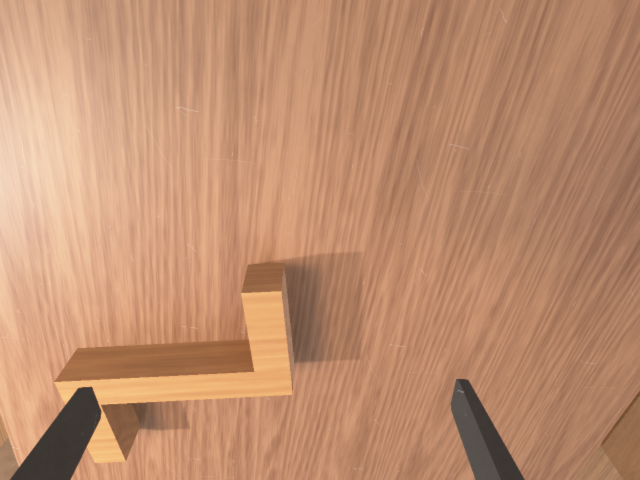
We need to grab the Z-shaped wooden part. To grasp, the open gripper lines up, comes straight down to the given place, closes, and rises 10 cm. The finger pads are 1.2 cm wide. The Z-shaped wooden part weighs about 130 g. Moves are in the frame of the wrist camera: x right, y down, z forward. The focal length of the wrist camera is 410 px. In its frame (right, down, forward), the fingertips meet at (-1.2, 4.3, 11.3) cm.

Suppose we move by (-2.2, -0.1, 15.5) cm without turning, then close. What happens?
It's held firmly, and lifts cleanly.
